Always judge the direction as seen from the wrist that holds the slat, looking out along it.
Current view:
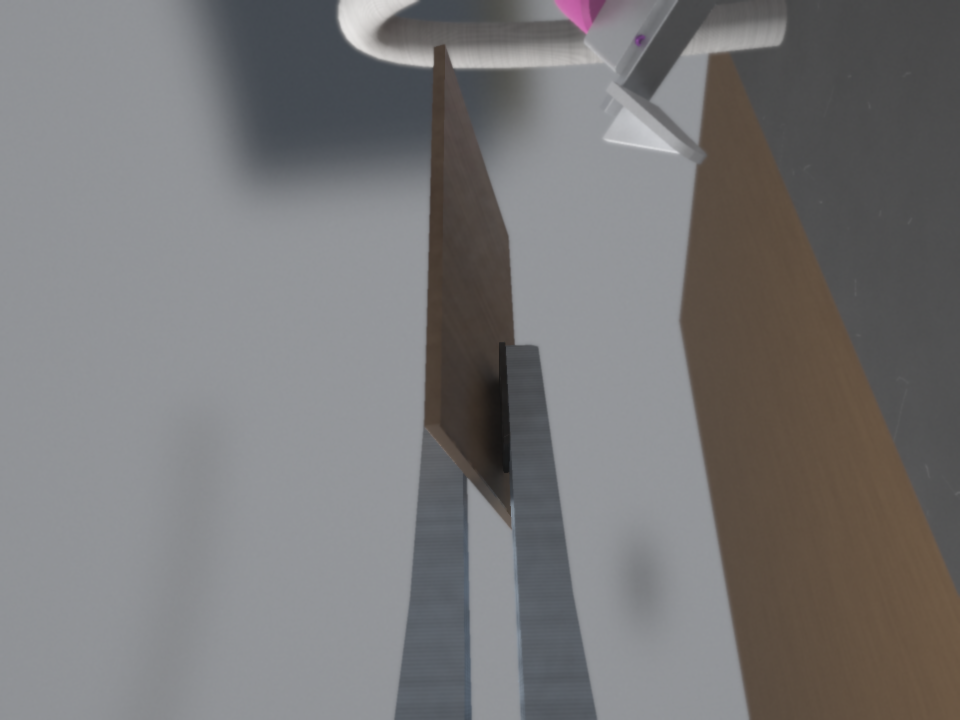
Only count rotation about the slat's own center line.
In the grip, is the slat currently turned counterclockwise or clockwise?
counterclockwise
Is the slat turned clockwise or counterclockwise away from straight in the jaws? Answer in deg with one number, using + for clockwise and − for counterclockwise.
-13.0
